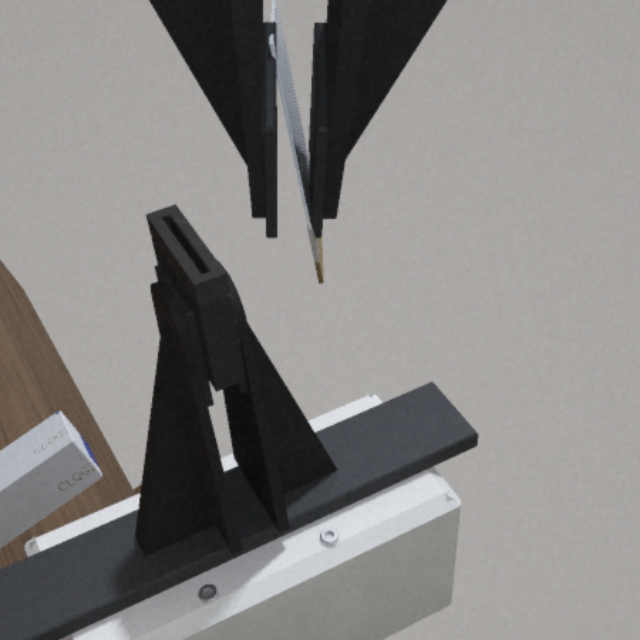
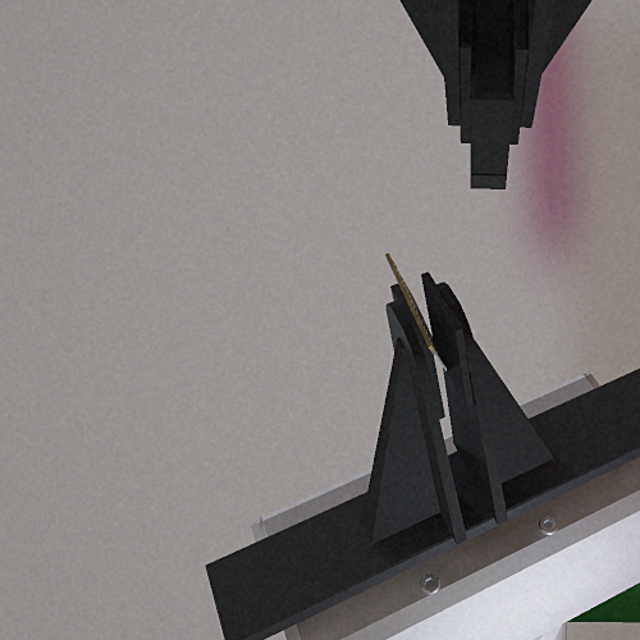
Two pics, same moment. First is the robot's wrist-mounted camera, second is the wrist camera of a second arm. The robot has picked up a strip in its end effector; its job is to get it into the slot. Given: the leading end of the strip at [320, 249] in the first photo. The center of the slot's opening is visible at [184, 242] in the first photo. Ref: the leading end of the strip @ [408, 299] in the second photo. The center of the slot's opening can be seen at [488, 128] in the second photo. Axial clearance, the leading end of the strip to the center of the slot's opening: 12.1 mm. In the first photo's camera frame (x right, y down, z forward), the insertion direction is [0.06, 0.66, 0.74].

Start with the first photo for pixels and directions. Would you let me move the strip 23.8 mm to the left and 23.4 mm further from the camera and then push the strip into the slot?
No. Swing the strip's rear end 6° to the right and 6° nearer to the camera, pivoting on its tip. Roll it 26° anticlockwise, as seen from its rear end. Then make that move, and push it straight in.
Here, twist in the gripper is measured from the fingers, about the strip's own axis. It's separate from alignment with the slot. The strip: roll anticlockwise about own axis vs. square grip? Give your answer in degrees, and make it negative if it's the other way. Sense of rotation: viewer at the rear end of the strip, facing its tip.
-1
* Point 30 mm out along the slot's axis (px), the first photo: [154, 98]
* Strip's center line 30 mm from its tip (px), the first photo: [284, 74]
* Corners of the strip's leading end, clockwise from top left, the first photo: [317, 219], [321, 218], [323, 282], [318, 283]
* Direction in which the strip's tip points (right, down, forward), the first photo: [0.18, 0.72, 0.67]
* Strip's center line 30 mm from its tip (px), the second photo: [426, 327]
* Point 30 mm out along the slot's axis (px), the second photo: [485, 201]
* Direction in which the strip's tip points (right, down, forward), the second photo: [-0.01, -0.21, -0.98]
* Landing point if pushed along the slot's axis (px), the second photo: [403, 275]
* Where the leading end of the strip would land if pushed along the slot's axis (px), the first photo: [324, 304]
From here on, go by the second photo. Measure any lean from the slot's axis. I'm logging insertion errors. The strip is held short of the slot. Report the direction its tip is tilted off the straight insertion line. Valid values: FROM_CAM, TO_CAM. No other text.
TO_CAM
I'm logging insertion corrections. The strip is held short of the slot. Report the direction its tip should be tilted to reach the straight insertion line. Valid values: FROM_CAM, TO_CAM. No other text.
FROM_CAM
